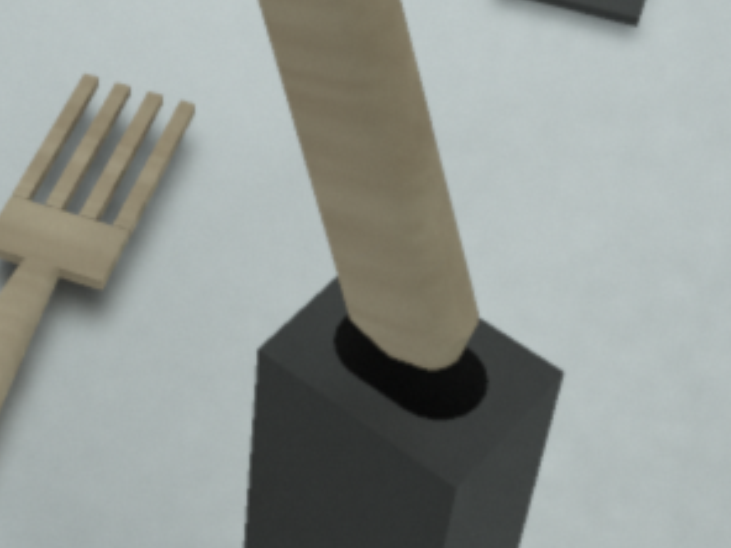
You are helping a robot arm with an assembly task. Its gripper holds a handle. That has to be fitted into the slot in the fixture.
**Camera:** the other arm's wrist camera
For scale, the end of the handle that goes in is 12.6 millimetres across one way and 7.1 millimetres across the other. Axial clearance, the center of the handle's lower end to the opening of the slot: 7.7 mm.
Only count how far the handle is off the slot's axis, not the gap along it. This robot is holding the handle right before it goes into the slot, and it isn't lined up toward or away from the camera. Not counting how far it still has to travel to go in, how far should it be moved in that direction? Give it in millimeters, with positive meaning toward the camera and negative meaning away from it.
-4 mm

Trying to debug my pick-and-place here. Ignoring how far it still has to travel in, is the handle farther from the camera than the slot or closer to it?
Closer
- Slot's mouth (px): [410, 360]

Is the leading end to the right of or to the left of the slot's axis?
Right

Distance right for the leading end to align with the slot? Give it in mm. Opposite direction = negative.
-1
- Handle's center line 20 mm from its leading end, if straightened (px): [448, 195]

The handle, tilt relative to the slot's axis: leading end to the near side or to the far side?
Near side

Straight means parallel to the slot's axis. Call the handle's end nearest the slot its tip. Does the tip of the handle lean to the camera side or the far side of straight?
It leans to the camera side, by 11°.
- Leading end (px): [422, 347]
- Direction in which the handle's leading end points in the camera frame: [0.28, 0.84, 0.46]
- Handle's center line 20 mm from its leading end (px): [372, 162]

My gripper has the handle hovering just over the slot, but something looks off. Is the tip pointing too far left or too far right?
Too far right.
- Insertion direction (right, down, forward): [0.01, 0.72, 0.69]
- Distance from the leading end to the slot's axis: 4 mm
